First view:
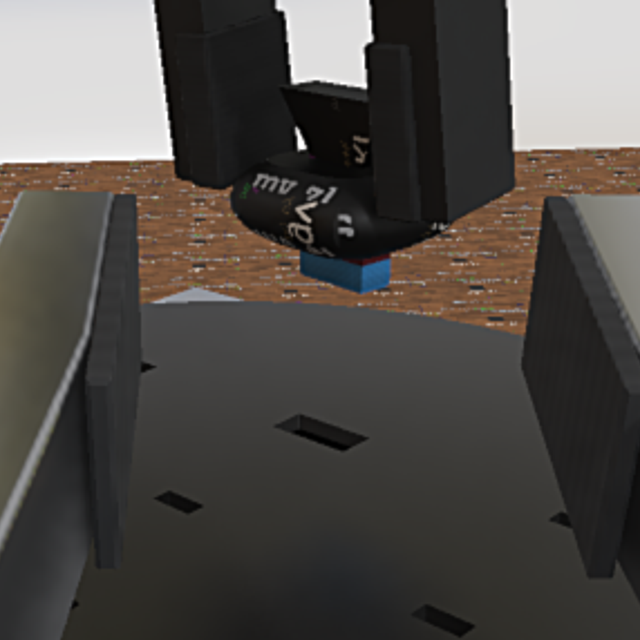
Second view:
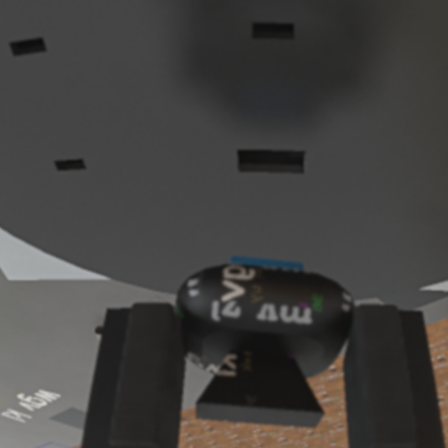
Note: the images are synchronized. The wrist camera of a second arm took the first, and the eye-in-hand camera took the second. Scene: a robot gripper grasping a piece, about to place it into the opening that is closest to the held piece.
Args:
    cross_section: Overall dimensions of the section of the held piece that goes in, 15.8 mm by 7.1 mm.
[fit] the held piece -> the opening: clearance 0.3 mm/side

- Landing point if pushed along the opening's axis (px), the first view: (343, 422)
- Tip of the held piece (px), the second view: (265, 267)
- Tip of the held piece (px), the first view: (343, 280)
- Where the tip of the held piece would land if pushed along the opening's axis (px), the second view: (269, 178)

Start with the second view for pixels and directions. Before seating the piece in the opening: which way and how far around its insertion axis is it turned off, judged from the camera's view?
clockwise 6°

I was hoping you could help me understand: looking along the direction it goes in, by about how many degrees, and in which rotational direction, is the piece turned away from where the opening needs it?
6° clockwise

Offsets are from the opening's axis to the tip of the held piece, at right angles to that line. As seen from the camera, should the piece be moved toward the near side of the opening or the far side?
near

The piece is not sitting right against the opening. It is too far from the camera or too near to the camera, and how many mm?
Too far from the camera, by 6.1 mm.

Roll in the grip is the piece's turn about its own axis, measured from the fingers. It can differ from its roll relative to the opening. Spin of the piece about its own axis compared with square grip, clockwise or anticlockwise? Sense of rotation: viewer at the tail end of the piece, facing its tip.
Clockwise
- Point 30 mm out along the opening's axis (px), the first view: (319, 275)
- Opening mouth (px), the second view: (271, 161)
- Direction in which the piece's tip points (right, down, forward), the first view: [0.02, 0.97, 0.25]
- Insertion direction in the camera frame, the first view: [0.03, 0.97, 0.25]
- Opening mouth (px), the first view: (320, 432)
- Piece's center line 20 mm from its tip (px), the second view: (261, 348)
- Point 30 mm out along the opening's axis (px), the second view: (267, 259)
